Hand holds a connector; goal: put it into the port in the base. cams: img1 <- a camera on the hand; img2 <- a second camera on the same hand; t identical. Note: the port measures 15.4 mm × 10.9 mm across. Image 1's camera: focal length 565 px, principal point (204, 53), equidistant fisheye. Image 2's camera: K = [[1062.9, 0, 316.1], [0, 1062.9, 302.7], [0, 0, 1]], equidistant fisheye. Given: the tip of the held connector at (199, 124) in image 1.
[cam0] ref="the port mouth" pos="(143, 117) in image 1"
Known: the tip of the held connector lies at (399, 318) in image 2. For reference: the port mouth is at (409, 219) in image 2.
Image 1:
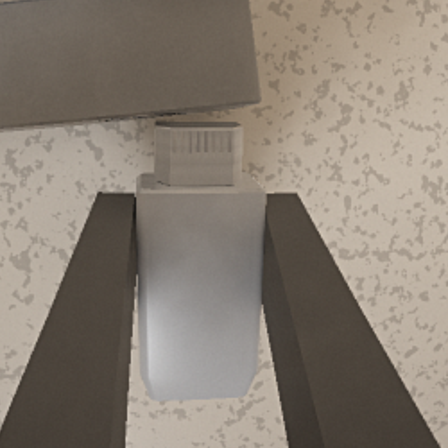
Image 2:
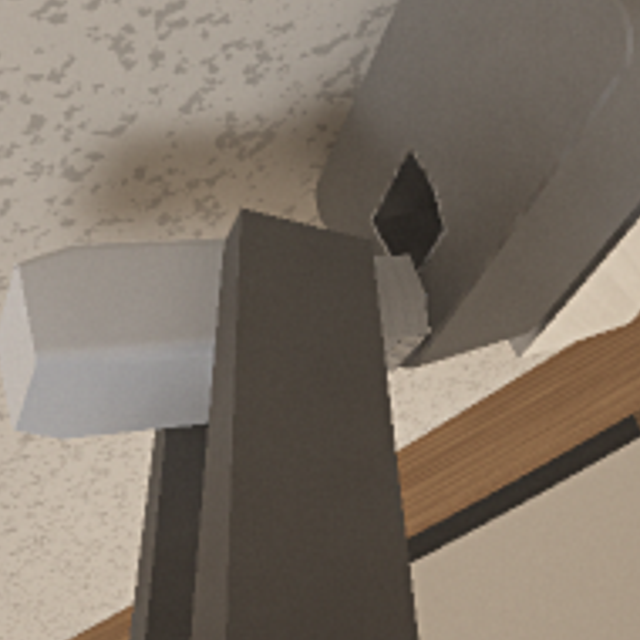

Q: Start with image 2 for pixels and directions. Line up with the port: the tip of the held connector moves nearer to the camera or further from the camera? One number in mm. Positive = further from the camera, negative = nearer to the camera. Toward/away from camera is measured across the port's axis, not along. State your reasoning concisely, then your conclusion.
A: Image 2: tip at (399, 318), port at (409, 219)
Image 1: tip at (199, 124), port at (143, 117)
Let g be the gap along the axis, d the offset away from image 2's camera, and s the offset downward in image 2
s ≈ 12.0 mm
In image 2 it looks 4.1 mm out along the axis: 0.85 g + 0.52 d - 0.03 s = 4.1
In image 1 it looks 9.2 mm across the axis (right is positive): 0.9 d + 0.43 s = 9.2
Solving: g = 2.5 mm, d = 4.5 mm
So: -4.5
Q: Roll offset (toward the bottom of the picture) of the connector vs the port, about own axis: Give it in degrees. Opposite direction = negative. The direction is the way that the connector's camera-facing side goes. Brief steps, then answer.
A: Across its tip, its midline runs from (386, 285) to (411, 353)
Matched to the port, that would run from (386, 286) to (412, 352)
So it's rolled about 1° toward the bottom of the picture
So: 1
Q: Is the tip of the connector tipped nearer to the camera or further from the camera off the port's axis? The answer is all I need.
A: further
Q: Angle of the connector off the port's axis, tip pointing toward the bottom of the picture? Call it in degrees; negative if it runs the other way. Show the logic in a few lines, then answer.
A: Tip at (399, 318)
50 mm back along its center line: (14, 350)
If it were straight, that would be at (23, 420)
The difference has a component of 70.8 px toward the top of the picture
At about 8.97 px/mm, that's 70.8 / 8.97 = 7.9 mm
Its rear end leans asin(7.9 / 50) = 9° that way, so its tip points toward the bottom of the picture
So: 9
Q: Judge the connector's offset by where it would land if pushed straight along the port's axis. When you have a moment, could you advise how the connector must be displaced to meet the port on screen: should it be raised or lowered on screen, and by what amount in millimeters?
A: Raised, 12.0 mm
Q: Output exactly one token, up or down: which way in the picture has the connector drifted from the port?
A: down
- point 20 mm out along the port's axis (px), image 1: (155, 223)
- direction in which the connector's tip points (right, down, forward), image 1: [0.01, -1.00, 0.01]
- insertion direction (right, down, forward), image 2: [0.87, -0.22, 0.43]
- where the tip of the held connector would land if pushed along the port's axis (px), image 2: (414, 314)
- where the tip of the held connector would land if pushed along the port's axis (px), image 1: (197, 110)
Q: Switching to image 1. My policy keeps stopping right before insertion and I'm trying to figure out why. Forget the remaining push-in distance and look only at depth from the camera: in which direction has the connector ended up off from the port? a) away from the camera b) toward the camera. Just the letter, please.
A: b
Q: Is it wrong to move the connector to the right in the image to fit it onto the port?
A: Yes
